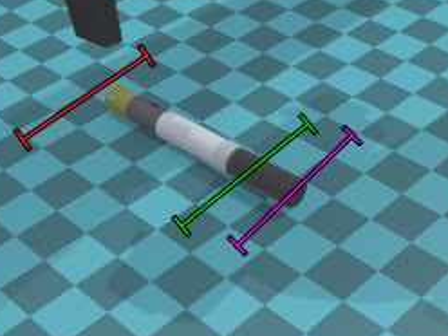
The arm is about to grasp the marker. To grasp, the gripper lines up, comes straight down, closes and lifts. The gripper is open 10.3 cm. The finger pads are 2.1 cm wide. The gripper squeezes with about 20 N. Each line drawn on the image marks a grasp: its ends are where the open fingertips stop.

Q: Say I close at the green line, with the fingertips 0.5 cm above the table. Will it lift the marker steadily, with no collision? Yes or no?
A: Yes
